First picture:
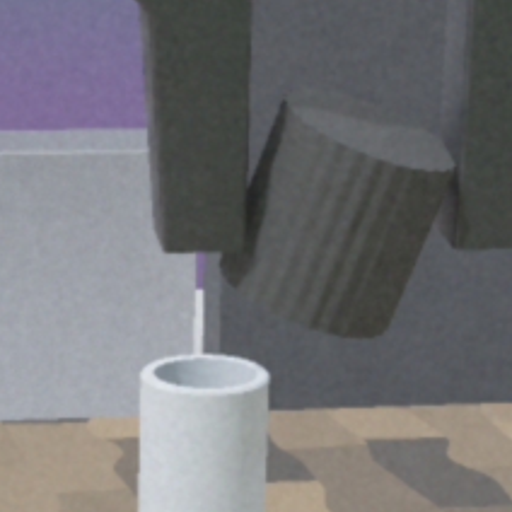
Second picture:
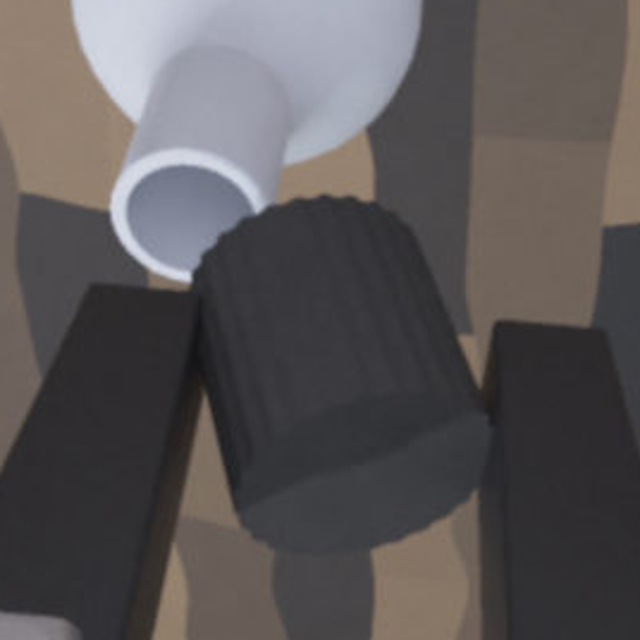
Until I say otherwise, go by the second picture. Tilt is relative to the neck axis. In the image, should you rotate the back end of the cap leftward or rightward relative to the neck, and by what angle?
Leftward, 19°

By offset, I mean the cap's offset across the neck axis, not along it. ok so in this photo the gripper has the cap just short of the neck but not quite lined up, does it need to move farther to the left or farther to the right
farther to the left

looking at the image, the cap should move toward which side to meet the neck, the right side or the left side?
the left side

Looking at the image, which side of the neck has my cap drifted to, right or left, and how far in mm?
Right, 10.2 mm

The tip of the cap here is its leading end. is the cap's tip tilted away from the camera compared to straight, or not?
no
